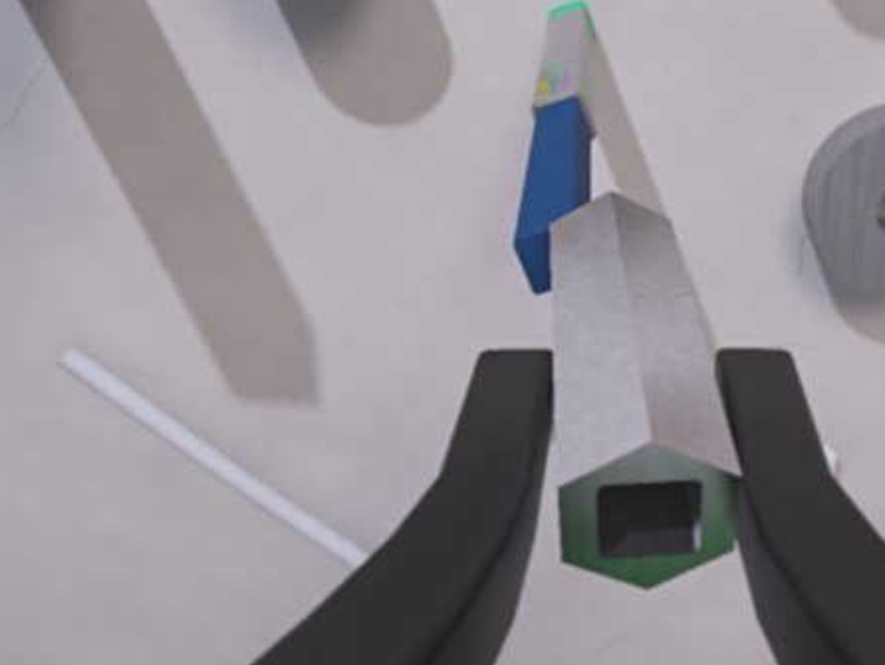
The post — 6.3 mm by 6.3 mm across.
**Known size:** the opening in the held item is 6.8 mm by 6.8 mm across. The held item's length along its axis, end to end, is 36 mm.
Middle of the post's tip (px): (552, 260)
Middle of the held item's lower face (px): (610, 251)
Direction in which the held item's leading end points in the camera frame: [-0.10, -0.54, 0.84]
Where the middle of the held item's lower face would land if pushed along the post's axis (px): (610, 246)

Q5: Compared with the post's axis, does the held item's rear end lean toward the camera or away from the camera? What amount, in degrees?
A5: Away, 4°

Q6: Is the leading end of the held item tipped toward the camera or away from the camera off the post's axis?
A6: Toward

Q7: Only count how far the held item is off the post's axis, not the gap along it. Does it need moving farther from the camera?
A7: Yes.

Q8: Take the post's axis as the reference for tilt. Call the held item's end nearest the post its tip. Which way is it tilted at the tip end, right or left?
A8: left

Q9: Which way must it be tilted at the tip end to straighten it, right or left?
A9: right

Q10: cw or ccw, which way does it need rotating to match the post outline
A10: ccw

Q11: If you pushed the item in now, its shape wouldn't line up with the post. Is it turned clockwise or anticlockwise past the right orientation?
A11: It's turned clockwise past it.
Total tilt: 5°
